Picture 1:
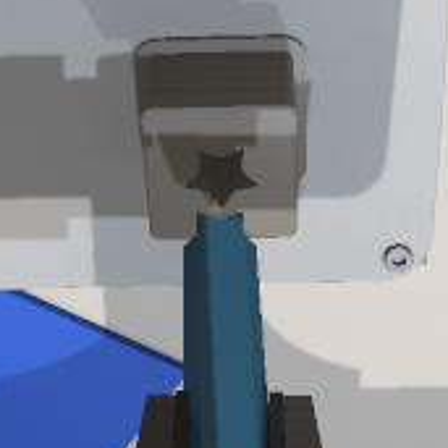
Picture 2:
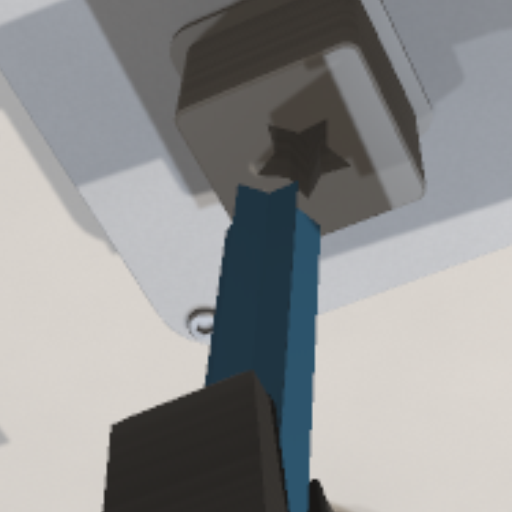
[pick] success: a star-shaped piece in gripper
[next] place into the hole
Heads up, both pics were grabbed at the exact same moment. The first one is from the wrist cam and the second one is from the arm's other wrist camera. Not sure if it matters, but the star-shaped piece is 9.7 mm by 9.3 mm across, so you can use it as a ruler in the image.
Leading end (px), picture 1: (219, 236)
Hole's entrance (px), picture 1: (220, 176)
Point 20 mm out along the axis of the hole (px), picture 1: (218, 263)
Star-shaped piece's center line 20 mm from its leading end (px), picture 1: (223, 339)
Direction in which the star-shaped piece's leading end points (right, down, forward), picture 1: [-0.03, -0.71, 0.70]
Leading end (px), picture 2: (271, 215)
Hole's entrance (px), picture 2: (302, 157)
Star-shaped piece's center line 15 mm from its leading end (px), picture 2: (262, 311)
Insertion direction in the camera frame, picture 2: [0.04, -0.58, 0.81]
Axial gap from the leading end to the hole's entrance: 9.6 mm
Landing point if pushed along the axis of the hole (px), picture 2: (274, 167)
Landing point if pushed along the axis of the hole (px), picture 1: (220, 196)

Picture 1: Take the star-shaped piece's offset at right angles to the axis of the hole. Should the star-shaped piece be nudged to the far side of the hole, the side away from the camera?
No

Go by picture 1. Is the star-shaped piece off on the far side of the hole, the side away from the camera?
Yes

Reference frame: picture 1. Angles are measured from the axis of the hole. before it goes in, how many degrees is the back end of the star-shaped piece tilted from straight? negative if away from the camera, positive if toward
-3°

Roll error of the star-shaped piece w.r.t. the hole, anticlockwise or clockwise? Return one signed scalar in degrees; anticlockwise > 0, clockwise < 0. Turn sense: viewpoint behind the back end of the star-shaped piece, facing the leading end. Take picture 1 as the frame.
-2

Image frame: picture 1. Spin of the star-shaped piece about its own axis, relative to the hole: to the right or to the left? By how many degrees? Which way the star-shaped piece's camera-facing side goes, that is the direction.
2 degrees right

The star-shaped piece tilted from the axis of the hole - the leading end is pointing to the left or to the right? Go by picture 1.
Left

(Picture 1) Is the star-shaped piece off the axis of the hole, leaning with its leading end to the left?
Yes
